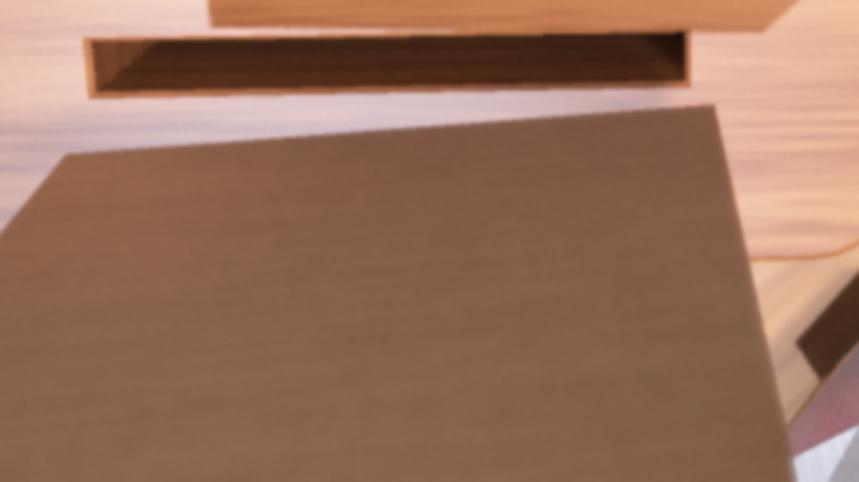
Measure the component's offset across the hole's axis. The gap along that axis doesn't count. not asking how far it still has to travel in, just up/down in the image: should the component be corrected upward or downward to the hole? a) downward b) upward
b

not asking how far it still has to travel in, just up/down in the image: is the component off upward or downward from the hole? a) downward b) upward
a

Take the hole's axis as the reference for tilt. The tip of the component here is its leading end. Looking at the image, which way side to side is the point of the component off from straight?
Left

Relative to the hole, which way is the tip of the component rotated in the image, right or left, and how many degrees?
Left, 6 degrees

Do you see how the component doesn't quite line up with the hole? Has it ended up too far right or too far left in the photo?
It's ended up too far right.

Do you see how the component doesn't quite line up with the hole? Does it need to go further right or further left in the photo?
It needs to go further left.

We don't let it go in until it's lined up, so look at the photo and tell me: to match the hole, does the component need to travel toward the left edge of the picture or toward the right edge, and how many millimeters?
Toward the left edge, 5.1 mm
